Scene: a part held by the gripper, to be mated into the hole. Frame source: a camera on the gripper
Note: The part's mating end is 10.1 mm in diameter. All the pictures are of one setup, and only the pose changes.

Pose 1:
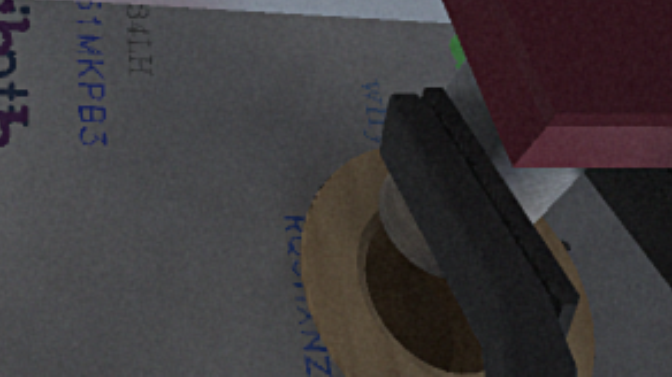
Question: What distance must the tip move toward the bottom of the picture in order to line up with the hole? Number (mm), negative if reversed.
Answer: 5
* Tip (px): (438, 219)

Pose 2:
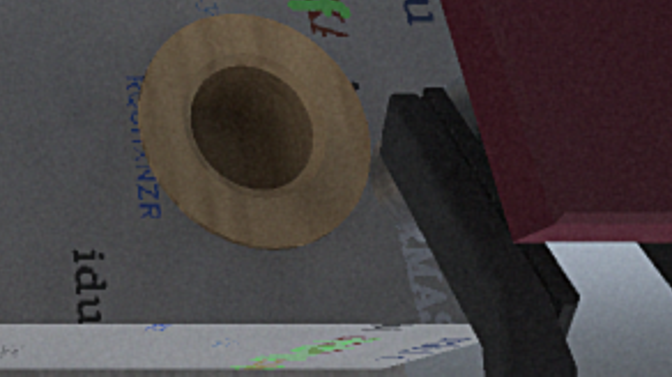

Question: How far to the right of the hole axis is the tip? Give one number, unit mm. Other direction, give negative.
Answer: 11

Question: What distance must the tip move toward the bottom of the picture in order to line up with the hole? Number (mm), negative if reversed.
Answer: -8
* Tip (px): (427, 183)

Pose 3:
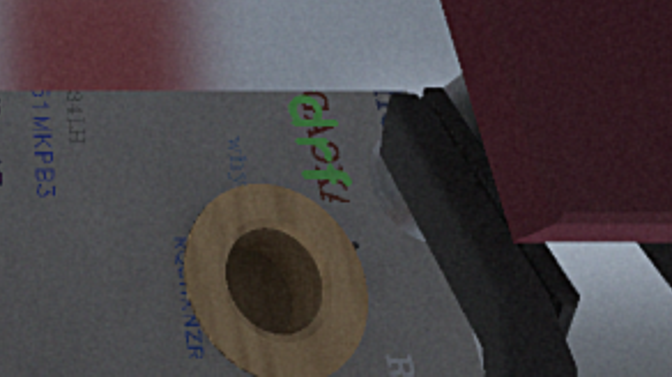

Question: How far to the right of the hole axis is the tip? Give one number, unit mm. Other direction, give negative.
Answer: 0

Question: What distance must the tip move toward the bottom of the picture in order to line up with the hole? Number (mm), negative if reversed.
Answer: 0
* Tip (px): (427, 183)

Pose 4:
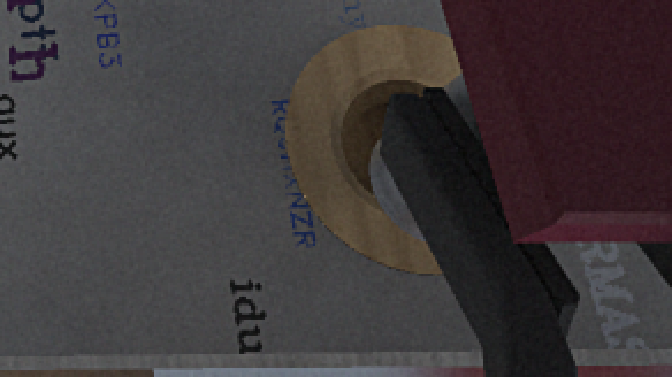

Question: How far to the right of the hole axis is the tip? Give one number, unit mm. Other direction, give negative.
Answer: 0

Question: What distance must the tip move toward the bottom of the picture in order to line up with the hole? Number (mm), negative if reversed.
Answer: -5
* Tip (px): (427, 183)
